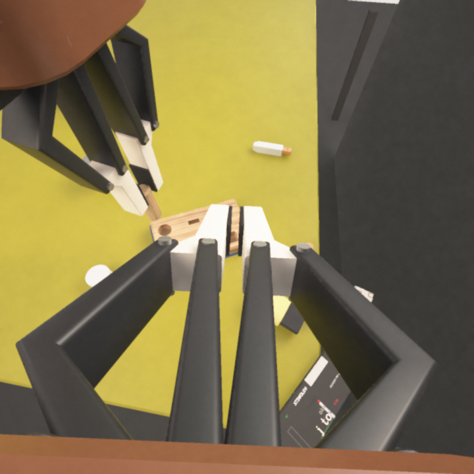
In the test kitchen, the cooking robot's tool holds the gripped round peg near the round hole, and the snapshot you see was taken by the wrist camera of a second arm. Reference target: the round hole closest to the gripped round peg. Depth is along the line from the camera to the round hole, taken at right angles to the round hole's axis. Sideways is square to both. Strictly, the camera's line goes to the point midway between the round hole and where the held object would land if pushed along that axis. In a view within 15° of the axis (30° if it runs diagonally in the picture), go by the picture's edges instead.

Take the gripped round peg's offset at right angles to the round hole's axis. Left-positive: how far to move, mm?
-3.1 mm
